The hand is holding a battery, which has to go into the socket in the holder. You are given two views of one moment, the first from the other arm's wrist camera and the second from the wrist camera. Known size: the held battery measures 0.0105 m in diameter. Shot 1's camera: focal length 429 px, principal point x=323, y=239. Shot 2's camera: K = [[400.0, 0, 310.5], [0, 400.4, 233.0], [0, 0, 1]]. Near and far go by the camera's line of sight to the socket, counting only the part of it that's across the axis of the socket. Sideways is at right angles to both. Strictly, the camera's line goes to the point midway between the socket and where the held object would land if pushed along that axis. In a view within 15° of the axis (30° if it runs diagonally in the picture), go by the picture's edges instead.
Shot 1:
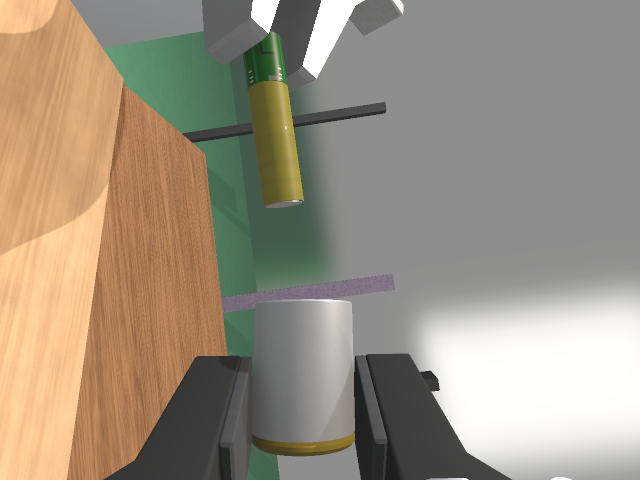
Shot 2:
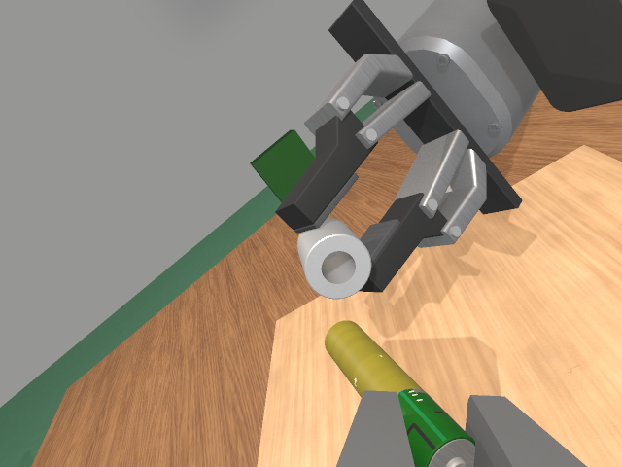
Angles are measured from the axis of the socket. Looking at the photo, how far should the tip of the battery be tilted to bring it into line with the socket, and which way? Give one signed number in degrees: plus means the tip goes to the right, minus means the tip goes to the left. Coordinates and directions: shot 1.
-8°
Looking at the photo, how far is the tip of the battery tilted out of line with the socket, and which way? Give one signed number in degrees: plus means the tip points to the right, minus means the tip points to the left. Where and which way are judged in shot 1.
8°
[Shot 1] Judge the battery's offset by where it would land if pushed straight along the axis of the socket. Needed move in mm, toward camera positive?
9.8 mm
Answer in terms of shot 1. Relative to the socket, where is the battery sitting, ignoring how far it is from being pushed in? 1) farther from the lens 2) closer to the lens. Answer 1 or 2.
1
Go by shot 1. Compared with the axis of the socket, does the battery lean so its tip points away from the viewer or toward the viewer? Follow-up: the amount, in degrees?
away, 9 deg
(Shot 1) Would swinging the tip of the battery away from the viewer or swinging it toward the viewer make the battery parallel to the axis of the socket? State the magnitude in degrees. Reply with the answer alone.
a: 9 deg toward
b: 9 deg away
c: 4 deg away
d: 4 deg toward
a
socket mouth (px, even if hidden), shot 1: x=303, y=302
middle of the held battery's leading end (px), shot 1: x=284, y=204
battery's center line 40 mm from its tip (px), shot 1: x=262, y=54
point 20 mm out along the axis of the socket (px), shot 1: x=303, y=216
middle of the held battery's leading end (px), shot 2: x=342, y=338
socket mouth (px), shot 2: x=338, y=267
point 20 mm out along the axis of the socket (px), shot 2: x=352, y=292
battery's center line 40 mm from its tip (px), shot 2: x=437, y=448
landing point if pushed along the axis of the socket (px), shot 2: x=327, y=298
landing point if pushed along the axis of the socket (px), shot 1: x=283, y=305
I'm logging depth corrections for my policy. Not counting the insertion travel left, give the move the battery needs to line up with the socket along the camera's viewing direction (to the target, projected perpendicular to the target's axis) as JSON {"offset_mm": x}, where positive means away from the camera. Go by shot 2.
{"offset_mm": -8.1}
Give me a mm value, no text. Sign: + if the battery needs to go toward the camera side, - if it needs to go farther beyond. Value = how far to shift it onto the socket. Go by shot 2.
8.1
